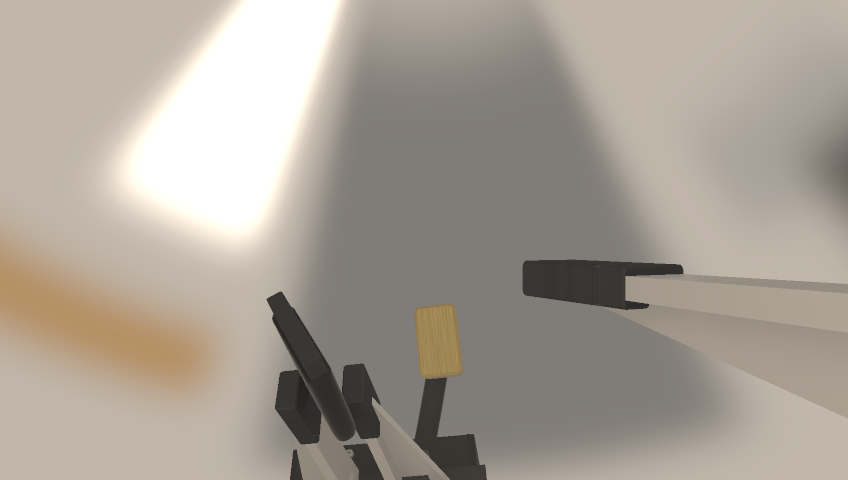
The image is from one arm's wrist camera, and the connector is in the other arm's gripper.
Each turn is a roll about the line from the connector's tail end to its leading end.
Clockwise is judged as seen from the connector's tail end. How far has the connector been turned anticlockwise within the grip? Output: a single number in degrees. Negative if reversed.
-31

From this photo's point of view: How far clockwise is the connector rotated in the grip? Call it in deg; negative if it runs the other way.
-31

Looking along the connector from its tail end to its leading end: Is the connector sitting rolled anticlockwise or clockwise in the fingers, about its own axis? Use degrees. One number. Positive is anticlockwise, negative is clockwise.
-31

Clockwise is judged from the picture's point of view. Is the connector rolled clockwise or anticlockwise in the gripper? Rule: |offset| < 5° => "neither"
Anticlockwise
